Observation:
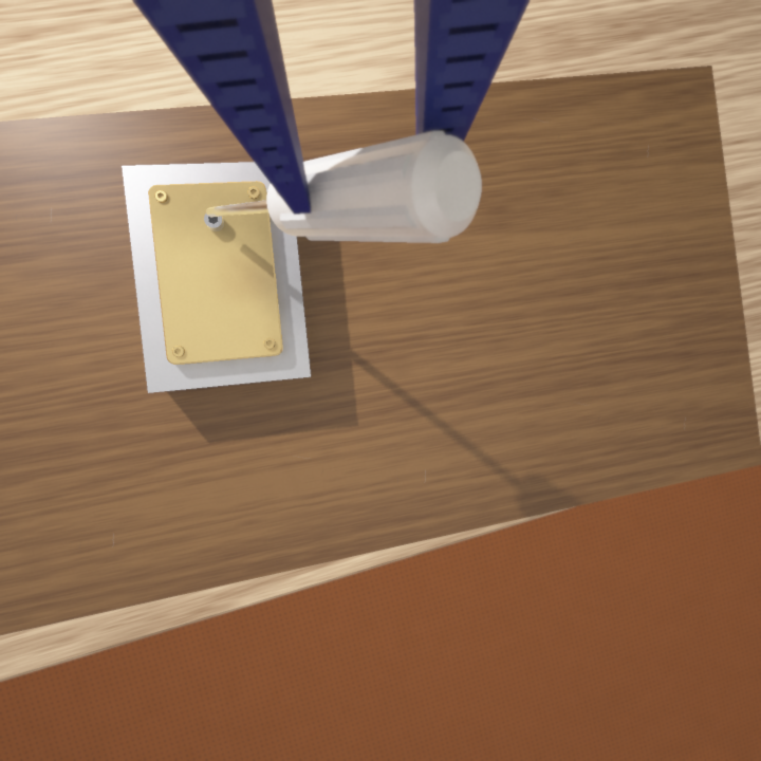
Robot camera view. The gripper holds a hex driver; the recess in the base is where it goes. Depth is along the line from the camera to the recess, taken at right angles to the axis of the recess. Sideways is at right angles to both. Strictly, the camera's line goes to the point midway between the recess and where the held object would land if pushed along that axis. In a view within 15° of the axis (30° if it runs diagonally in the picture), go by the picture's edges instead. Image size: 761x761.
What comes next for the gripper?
Swing the hex driver's tail end 17 degrees left and 26 degrees to the far side, pivoting on its lower end. Then slide it straight in.
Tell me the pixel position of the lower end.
x=210, y=212
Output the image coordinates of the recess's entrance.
x=213, y=219
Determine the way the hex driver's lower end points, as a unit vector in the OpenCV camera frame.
[-0.60, -0.23, 0.77]
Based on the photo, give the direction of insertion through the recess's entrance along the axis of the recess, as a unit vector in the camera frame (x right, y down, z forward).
[-0.16, -0.02, 0.99]
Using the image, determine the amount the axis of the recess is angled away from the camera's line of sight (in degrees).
19
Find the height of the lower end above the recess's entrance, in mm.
7
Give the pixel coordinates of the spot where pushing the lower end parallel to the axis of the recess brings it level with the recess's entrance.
x=213, y=217
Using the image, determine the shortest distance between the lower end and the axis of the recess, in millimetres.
1
